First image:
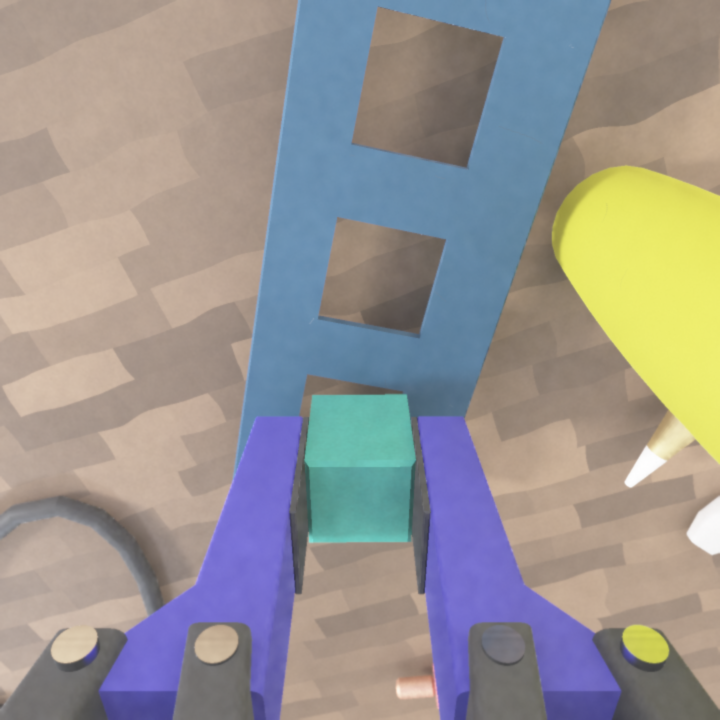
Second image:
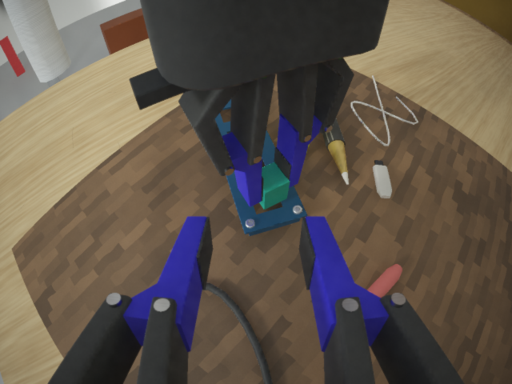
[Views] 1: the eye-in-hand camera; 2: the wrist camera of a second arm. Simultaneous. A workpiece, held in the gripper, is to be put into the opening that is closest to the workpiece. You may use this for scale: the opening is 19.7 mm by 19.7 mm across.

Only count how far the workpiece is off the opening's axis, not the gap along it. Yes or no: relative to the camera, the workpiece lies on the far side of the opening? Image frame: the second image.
Yes
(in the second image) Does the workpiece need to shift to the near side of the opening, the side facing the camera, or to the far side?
near
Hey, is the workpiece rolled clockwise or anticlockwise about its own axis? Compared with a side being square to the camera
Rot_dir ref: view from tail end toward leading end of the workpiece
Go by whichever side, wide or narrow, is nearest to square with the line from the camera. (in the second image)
anticlockwise
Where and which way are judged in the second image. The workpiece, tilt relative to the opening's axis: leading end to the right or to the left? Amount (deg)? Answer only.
0°
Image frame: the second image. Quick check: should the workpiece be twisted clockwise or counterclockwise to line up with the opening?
clockwise
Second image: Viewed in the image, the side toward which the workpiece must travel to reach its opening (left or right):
Left
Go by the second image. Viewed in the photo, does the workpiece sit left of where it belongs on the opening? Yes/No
No
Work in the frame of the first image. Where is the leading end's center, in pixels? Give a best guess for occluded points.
(359, 431)
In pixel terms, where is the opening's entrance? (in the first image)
(346, 423)
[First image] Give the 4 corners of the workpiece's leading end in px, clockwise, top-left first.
(316, 396), (402, 395), (399, 464), (319, 464)
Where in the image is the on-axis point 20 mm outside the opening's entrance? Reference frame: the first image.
(344, 488)
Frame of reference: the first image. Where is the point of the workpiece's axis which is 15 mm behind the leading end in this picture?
(360, 480)
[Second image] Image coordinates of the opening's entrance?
(265, 198)
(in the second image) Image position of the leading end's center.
(268, 194)
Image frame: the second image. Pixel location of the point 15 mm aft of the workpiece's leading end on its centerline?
(269, 182)
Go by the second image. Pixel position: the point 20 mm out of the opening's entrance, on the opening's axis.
(266, 182)
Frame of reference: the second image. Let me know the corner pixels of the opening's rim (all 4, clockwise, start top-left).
(248, 191), (273, 184), (283, 206), (256, 214)
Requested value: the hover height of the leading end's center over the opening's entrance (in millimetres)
3.0
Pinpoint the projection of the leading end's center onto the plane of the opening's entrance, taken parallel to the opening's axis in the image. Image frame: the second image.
(268, 197)
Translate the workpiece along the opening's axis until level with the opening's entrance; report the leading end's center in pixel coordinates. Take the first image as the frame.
(359, 422)
